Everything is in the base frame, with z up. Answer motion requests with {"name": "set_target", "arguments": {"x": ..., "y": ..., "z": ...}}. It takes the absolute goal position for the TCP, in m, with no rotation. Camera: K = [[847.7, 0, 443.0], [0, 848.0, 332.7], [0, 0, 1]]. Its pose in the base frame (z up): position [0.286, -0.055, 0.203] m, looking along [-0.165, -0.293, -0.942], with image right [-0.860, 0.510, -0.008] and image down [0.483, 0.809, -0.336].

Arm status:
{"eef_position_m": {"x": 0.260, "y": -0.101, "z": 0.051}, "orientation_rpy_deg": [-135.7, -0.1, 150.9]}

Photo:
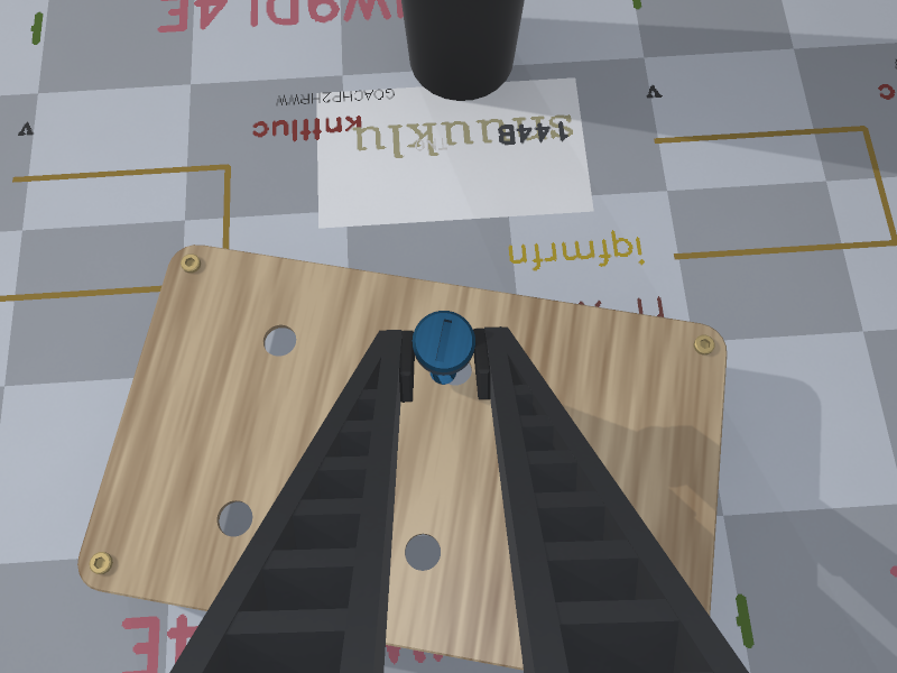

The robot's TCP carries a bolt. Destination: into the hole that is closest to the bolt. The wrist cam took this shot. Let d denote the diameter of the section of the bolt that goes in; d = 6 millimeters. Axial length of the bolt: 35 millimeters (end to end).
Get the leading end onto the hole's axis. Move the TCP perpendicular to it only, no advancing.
{"name": "set_target", "arguments": {"x": 0.257, "y": -0.101, "z": 0.051}}
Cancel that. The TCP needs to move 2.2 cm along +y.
{"name": "set_target", "arguments": {"x": 0.260, "y": -0.079, "z": 0.051}}
